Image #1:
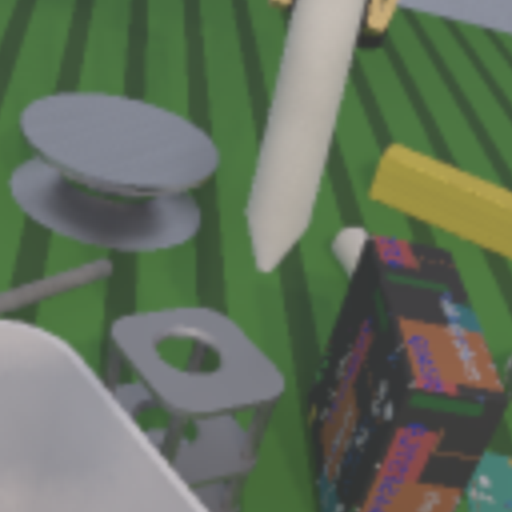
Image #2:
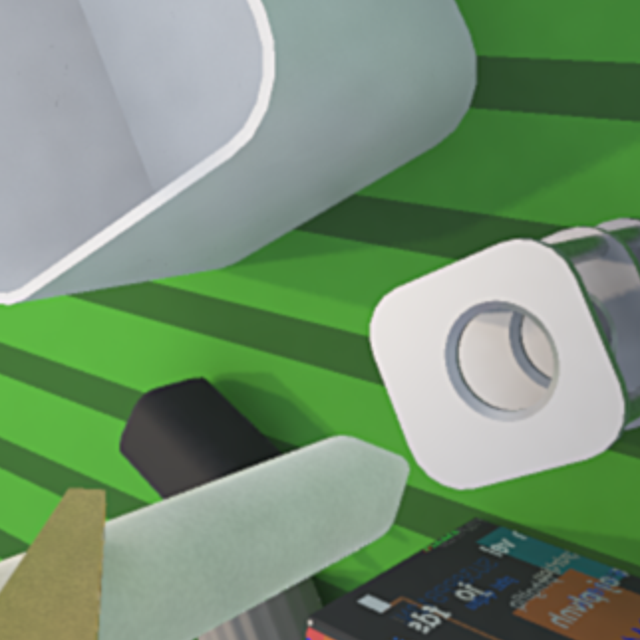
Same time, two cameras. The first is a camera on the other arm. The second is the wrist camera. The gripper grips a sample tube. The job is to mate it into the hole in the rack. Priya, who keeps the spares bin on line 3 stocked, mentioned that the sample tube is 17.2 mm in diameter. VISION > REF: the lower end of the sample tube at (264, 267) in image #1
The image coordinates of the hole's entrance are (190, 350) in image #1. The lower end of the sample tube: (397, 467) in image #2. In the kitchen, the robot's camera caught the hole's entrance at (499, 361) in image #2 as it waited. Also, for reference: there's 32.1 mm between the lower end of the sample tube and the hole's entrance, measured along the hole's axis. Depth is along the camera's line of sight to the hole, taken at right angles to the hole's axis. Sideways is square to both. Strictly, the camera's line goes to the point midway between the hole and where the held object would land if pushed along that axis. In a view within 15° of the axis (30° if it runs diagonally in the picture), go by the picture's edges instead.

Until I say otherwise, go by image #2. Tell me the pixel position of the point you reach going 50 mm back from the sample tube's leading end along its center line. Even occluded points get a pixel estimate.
(212, 552)

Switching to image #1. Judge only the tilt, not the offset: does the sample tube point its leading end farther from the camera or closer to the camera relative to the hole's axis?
closer

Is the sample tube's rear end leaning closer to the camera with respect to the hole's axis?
no

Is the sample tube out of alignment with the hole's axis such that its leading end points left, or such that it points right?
right

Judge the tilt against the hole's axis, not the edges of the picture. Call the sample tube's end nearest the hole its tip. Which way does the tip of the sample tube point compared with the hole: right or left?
Right

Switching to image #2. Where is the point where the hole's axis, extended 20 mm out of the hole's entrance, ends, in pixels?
(446, 381)

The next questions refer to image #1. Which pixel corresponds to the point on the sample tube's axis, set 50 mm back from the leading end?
(306, 100)

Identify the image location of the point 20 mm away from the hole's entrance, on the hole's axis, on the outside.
(207, 293)

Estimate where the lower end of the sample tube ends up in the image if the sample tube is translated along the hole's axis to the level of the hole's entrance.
(234, 360)

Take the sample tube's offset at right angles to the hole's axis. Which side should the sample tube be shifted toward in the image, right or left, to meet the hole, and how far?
Left, 13.0 mm

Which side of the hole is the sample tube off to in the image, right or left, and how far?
Right, 13.0 mm

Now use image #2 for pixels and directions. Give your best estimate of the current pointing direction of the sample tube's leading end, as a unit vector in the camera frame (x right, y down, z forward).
[0.64, -0.10, 0.76]

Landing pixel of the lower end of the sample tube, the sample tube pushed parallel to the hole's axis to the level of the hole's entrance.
(487, 425)
